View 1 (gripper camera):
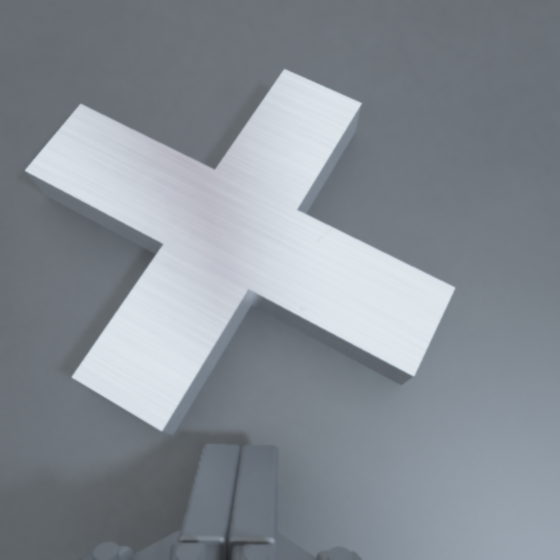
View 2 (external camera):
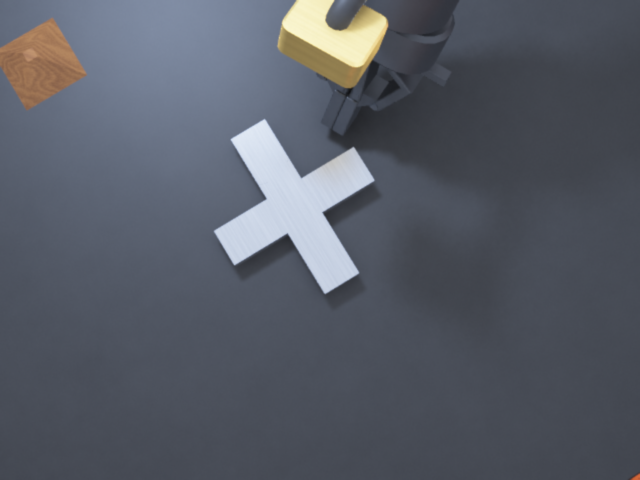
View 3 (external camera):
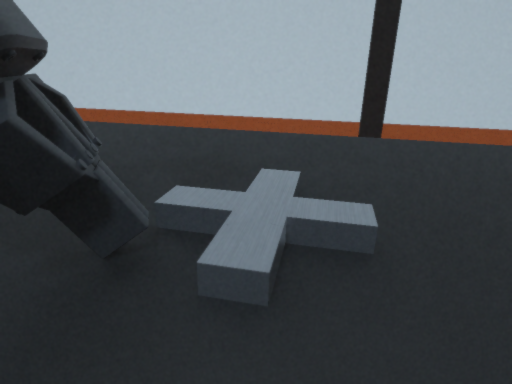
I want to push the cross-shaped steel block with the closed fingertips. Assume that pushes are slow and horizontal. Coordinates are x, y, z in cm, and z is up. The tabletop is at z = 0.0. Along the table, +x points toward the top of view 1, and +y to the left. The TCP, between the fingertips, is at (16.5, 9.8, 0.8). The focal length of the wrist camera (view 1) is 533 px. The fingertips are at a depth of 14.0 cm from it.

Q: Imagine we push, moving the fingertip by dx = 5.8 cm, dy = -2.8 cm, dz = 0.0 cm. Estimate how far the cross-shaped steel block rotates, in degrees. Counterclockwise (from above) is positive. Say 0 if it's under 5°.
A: 22
